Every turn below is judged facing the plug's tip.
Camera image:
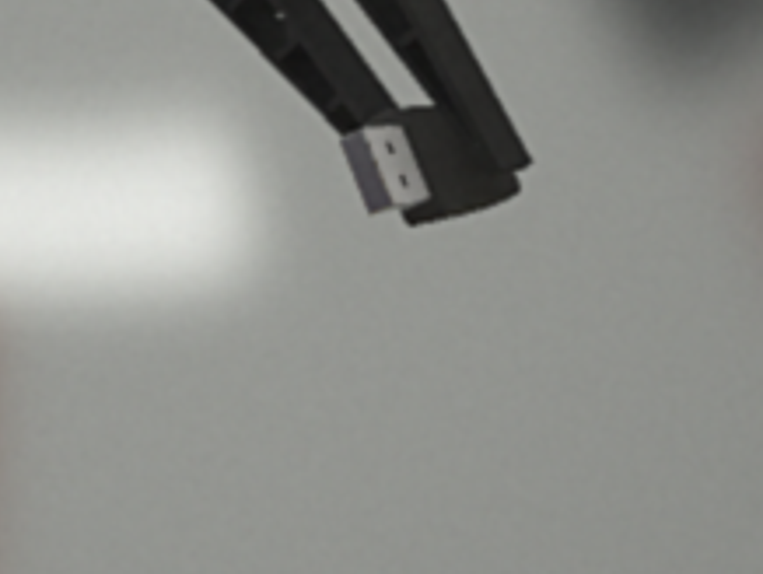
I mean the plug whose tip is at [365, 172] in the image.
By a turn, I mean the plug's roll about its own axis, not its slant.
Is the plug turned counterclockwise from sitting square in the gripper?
no
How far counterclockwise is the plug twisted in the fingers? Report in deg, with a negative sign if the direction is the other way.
-14
